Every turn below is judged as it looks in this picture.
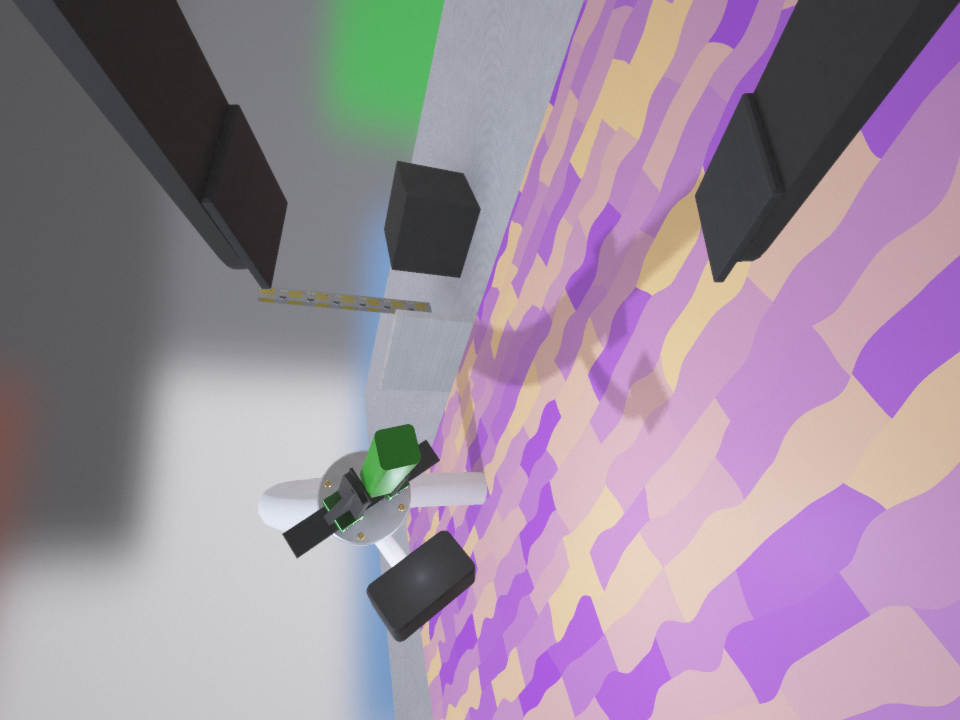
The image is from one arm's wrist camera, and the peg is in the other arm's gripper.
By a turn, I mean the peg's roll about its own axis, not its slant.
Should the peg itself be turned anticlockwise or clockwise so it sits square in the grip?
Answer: Anticlockwise
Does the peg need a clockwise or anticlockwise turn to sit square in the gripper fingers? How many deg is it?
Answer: 21° anticlockwise
